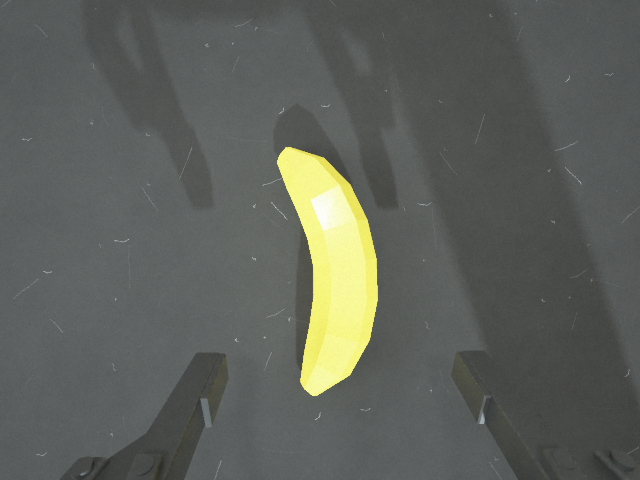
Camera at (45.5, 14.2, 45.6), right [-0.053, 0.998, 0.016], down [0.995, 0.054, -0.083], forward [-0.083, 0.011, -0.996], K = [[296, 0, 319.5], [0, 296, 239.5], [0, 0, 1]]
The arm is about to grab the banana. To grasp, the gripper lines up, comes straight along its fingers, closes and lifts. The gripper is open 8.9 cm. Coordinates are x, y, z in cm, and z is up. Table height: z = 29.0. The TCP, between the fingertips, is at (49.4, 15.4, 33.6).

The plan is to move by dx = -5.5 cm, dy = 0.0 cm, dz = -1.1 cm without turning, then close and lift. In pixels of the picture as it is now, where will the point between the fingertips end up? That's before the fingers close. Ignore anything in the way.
(345, 229)

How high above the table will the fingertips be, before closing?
3.4 cm

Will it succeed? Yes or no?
No
